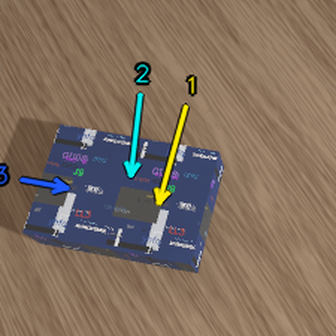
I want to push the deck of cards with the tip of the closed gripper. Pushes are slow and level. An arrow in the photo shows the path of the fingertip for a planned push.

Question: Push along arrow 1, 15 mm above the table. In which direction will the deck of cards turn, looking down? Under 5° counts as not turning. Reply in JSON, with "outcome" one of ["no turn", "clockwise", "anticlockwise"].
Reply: {"outcome": "clockwise"}
